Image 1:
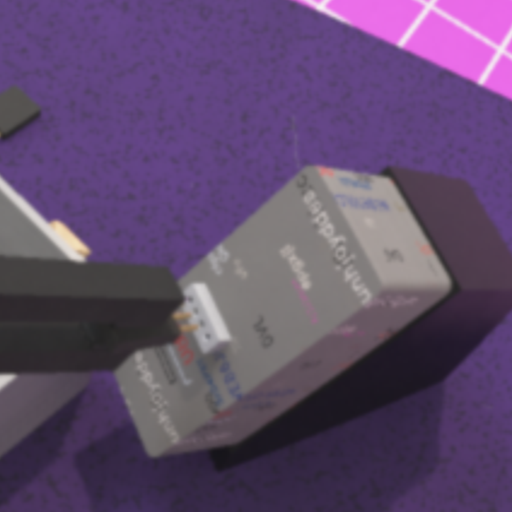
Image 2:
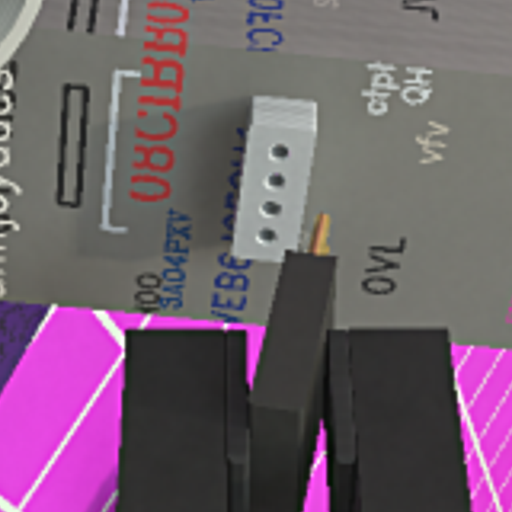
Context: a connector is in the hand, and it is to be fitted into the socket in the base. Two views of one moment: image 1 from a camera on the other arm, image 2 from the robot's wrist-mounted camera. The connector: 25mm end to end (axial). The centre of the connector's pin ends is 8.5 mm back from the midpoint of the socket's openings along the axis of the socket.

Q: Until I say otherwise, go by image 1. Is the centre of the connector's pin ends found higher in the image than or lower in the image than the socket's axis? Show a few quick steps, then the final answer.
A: Leading end at (186, 309), socket at (198, 318)
Gap along the axis ≈ 8.5 mm
Pushed straight in, it lands at (210, 308)
Its miss has a component of 9.2 px up in the image
Scale that way ≈ 4.09 px/mm
Offset = 9.2 / 4.09 = 2.2 mm
Answer: Higher

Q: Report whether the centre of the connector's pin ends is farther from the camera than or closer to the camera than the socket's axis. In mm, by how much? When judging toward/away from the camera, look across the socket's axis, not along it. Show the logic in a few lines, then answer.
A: Image 1: leading end at (186, 309), socket at (198, 318)
Image 2: leading end at (321, 262), socket at (272, 195)
Let g be the gap along the axis, d the offset away from image 1's camera, and s the offset downward in image 1
s ≈ -2.3 mm
In image 1 it looks 2.7 mm out along the axis: 0.67 g + 0.75 d + 0.01 s = 2.7
In image 2 it looks 5.9 mm out along the axis: 0.65 g - 0.45 d + 0.61 s = 5.9
Solving: g = 8.5 mm, d = -4.0 mm
Answer: Closer, 4.0 mm

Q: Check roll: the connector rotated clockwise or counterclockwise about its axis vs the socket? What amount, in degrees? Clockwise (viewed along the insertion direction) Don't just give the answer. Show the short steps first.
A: Across its leading end, its midline runs from (175, 290) to (198, 329)
Matched to the socket, that would run from (176, 288) to (196, 330)
So it's rolled about 6° counterclockwise
Answer: Counterclockwise, 6°

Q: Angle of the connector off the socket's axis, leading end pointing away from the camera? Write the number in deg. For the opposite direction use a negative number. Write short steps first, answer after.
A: If it were straight, the connector would be seen about 42° from end-on
It's seen about 50° from end-on
Its rear end leans 50 - 42 = 8° farther from the camera, so its leading end points closer to the camera
Answer: -8
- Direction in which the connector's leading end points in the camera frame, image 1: [0.84, -0.04, 0.54]
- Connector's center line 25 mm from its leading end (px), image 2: (273, 469)
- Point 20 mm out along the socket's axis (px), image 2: (269, 348)
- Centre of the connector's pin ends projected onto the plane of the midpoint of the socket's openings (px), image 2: (320, 201)
